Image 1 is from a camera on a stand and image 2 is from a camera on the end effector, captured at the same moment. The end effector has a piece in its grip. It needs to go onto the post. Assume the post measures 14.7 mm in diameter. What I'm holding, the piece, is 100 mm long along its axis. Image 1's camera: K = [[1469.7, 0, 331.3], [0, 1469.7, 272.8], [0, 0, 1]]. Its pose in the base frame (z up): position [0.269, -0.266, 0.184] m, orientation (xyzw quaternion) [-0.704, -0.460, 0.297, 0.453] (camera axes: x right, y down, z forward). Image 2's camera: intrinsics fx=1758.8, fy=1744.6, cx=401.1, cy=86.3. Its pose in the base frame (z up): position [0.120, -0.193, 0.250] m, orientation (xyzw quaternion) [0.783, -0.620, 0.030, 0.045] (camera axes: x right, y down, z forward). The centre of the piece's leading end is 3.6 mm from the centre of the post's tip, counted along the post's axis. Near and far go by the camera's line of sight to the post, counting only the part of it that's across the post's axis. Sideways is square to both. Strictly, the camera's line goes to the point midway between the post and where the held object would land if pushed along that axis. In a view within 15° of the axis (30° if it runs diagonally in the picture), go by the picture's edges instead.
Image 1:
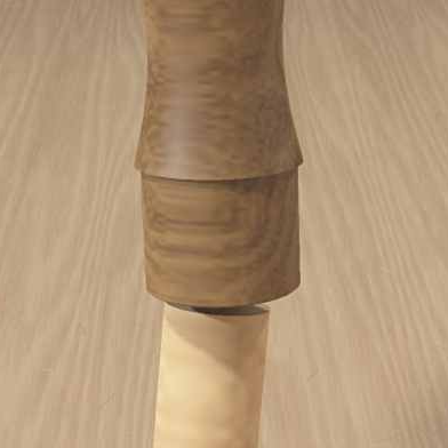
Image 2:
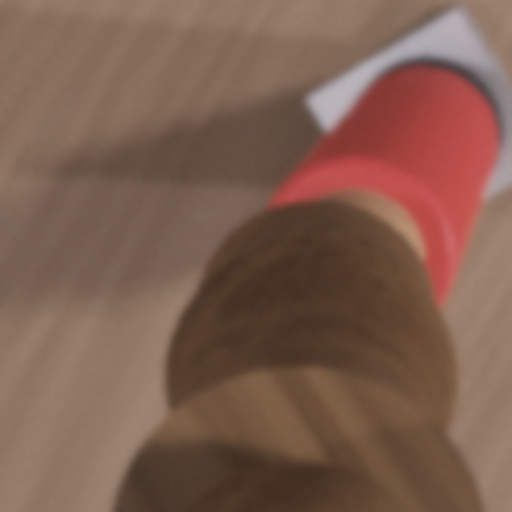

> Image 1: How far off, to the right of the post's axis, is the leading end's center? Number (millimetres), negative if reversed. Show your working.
Leading end at [223, 285], post at [217, 304]
Gap along the axis ≈ 3.6 mm
Pushed straight on, it lands at [221, 311]
Its miss has a component of 4.2 px to the right
Scale that way ≈ 7.29 px/mm
Offset = 4.2 / 7.29 = 0.6 mm
Answer: 0.6
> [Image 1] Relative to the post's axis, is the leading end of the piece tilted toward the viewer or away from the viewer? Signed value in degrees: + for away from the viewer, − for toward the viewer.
6
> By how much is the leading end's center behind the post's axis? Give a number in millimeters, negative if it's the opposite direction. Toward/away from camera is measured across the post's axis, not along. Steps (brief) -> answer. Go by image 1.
Image 1: leading end at [223, 285], post at [217, 304]
Image 2: leading end at [316, 316], post at [302, 344]
Let g be the gap along the axis, d the offset away from image 1's camera, and s the offset to the right in image 1
s ≈ 0.6 mm
In image 1 it looks 2.7 mm out along the axis: 0.98 g + 0.2 d = 2.7
In image 2 it looks -2.7 mm out along the axis: 0.37 g + 0.93 d - 0.08 s = -2.7
Solving: g = 3.6 mm, d = -4.3 mm
Answer: -4.3
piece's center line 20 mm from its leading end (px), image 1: [218, 140]
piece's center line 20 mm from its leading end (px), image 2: [310, 392]
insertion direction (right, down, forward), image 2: [0.13, -0.18, 0.98]
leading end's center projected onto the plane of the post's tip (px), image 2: [323, 304]
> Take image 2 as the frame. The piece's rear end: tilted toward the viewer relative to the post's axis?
yes
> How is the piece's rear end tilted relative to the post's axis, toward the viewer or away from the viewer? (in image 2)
toward
